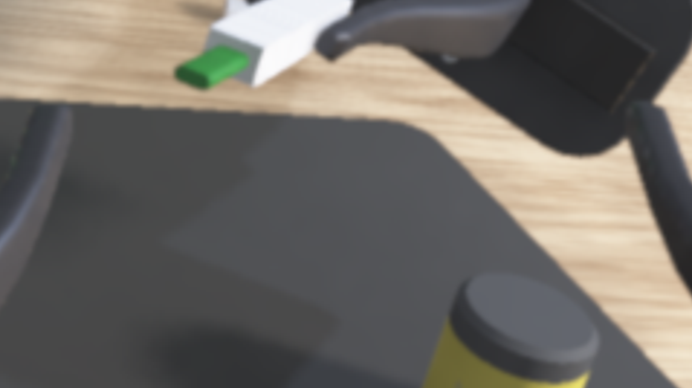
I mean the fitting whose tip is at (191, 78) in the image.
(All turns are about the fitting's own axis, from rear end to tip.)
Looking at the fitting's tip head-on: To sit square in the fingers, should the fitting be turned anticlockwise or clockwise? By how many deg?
clockwise, 14.0°
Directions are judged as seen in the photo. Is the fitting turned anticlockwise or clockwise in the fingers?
anticlockwise
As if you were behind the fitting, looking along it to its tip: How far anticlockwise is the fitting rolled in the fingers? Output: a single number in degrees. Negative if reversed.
-14.0
